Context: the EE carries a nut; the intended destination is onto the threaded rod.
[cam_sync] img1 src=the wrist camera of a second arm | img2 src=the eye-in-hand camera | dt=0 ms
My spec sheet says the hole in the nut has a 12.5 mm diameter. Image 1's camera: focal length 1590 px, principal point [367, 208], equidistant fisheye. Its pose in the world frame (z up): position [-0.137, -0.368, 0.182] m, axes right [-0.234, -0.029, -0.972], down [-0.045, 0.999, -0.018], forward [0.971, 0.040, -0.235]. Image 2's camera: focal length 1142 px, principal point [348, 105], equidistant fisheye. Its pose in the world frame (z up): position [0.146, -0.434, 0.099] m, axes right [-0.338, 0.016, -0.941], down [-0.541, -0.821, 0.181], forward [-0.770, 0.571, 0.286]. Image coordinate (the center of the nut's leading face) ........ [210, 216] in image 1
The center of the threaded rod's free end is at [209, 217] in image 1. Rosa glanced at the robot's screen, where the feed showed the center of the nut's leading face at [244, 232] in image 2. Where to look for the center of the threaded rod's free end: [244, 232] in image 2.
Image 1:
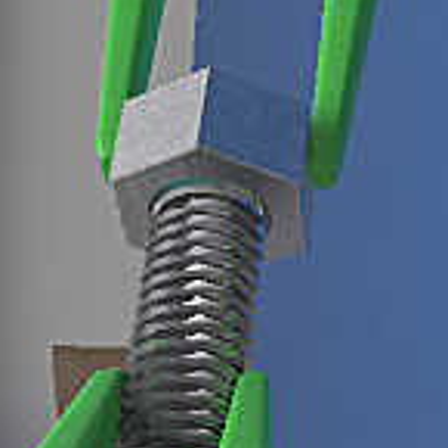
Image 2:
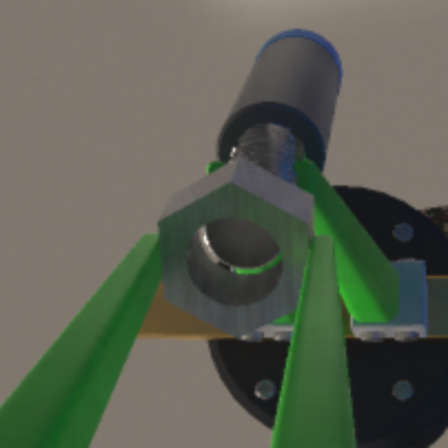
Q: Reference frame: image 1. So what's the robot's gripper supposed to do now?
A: It's lined up and straight, so push it straight on.
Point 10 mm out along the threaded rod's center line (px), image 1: [221, 140]
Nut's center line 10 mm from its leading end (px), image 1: [221, 139]
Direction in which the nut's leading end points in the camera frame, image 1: [-0.06, 0.80, -0.60]
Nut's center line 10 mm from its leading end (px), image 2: [234, 262]
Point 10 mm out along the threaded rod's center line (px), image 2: [234, 261]
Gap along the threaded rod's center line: 0.1 mm
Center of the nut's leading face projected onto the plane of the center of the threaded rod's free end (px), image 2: [244, 232]
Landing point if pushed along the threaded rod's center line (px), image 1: [209, 217]
